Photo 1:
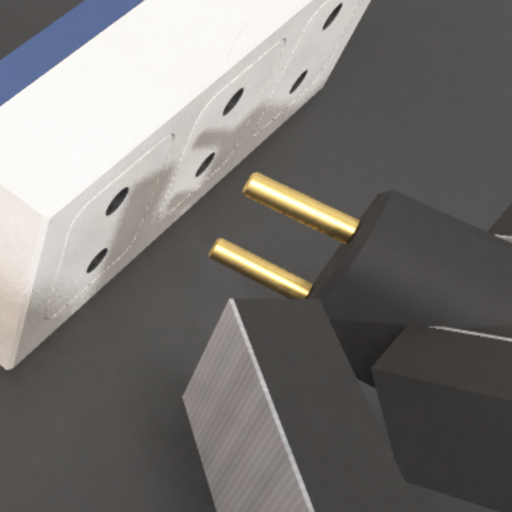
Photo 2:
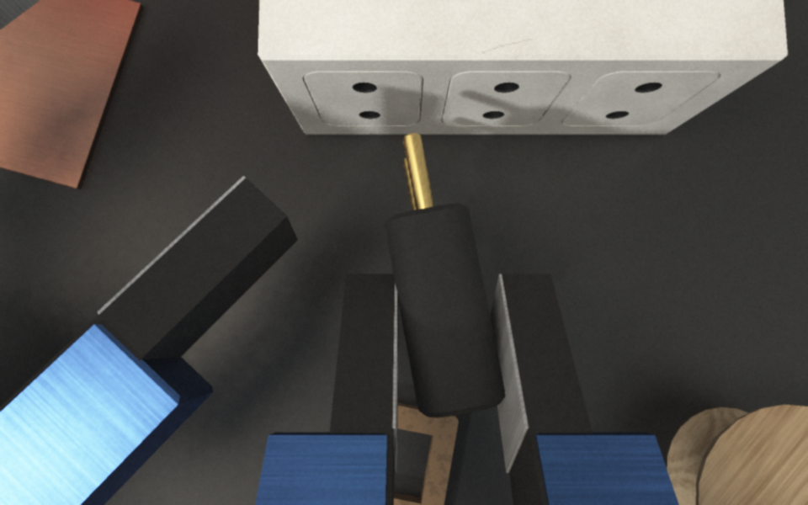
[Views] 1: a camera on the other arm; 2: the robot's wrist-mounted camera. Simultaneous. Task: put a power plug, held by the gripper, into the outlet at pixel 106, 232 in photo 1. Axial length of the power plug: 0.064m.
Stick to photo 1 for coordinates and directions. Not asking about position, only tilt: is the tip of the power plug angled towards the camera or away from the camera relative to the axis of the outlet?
towards

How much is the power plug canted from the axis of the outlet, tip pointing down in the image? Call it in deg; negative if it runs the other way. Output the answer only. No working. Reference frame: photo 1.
8

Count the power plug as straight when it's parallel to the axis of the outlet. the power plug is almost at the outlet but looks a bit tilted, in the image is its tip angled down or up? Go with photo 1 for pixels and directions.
its tip is angled down.

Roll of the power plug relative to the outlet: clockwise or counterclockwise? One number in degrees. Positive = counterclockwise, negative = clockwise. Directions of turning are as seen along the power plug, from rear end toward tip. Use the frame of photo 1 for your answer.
0
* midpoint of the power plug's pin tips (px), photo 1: [229, 216]
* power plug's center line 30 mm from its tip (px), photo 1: [398, 299]
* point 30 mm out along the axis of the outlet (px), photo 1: [241, 330]
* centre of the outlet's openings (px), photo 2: [367, 102]
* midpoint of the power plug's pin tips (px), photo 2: [410, 147]
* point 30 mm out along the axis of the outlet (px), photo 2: [366, 208]
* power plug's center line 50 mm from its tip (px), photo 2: [447, 341]
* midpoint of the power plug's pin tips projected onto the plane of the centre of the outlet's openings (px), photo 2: [410, 87]
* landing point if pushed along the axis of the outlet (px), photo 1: [156, 167]
